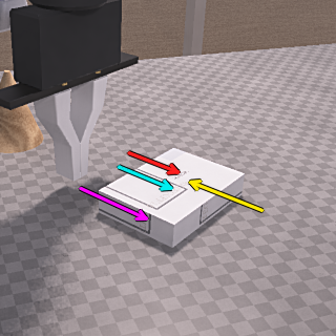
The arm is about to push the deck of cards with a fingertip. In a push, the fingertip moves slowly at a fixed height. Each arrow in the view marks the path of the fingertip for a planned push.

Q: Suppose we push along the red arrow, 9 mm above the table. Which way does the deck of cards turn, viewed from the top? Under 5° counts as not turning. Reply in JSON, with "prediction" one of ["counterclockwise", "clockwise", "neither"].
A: {"prediction": "clockwise"}
